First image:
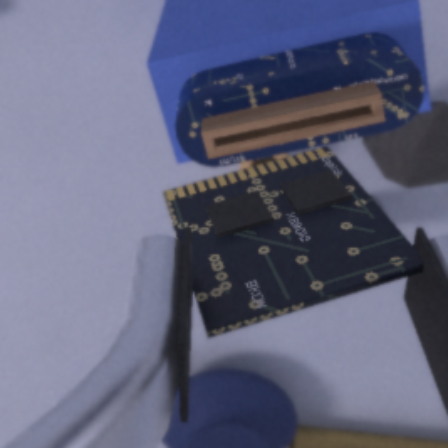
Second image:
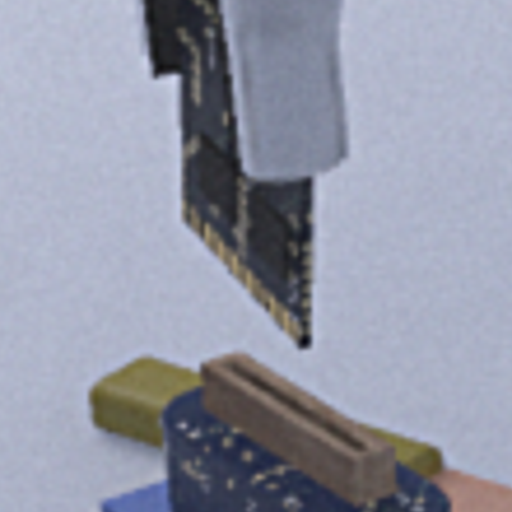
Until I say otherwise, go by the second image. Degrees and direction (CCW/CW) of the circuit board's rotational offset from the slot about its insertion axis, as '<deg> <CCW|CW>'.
4 CW
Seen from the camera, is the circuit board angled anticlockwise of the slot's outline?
No
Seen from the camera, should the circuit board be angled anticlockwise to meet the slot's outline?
Yes
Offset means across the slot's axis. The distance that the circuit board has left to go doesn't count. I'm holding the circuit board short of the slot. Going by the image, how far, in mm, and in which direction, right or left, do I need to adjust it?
5.5 mm, right
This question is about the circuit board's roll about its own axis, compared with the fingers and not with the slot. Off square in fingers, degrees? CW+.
-10°
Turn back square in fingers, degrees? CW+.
+10°
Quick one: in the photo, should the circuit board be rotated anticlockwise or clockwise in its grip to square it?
It should be rotated clockwise in its grip.
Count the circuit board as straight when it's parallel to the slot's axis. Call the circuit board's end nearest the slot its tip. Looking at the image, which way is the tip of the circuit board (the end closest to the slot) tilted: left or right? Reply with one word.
left
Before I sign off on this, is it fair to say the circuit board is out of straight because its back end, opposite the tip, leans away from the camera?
No
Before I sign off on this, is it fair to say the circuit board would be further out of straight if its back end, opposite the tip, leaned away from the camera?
No
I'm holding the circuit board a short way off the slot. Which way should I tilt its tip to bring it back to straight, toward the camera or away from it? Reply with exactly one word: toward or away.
toward
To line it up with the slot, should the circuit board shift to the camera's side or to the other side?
the camera's side
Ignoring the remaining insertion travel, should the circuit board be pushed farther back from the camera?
No.
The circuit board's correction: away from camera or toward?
Toward the camera.
